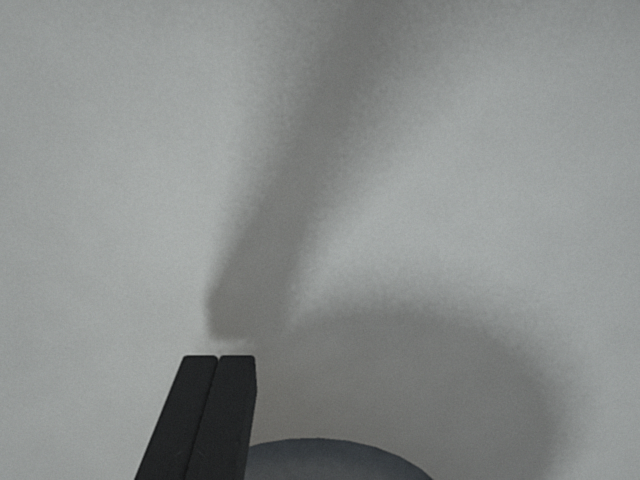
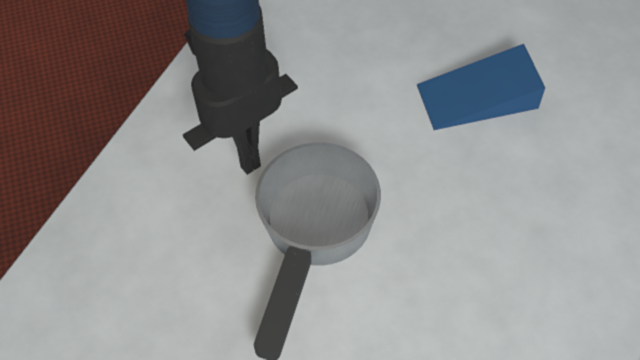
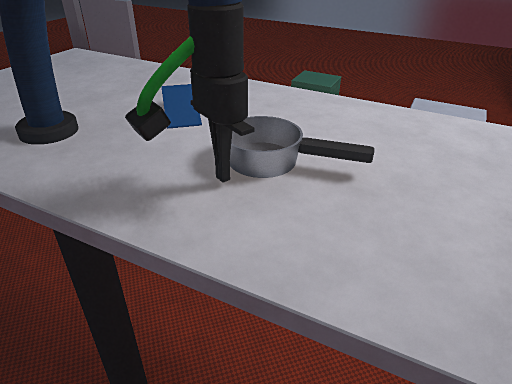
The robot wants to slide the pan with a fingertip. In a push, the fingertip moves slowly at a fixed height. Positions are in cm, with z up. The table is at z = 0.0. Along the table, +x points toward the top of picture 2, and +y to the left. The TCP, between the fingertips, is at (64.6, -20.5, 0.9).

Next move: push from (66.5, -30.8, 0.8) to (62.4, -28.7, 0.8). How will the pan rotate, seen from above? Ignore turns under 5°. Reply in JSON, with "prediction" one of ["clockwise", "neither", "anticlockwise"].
{"prediction": "neither"}
